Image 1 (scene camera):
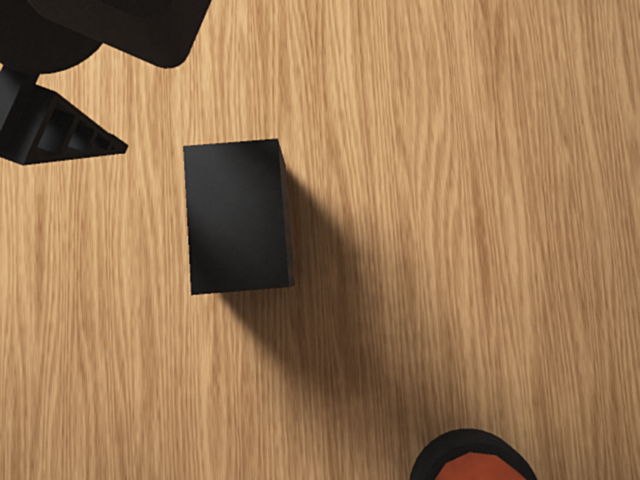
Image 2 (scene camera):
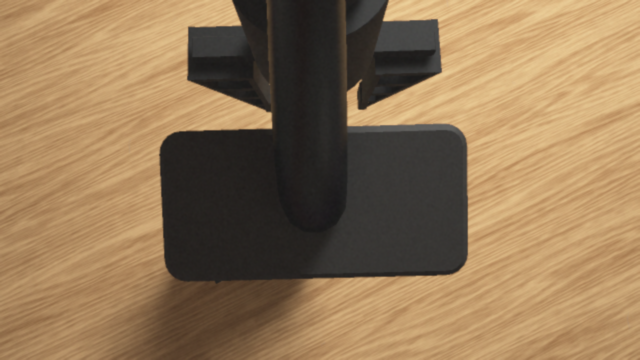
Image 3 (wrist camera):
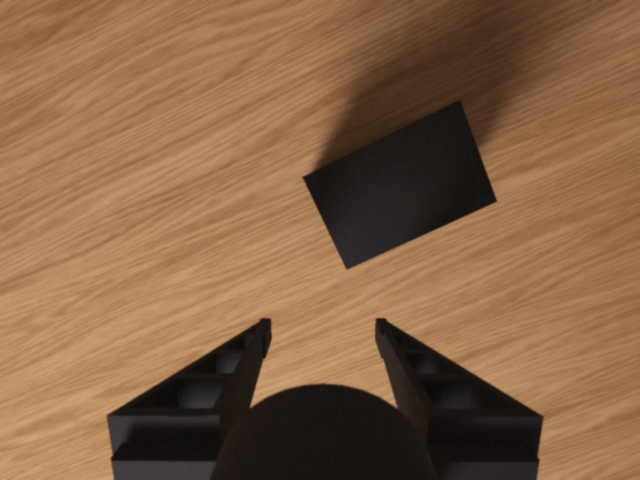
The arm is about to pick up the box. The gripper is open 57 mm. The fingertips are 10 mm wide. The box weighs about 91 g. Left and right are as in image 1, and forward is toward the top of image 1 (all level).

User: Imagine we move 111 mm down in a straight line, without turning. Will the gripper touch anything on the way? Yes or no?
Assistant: Yes
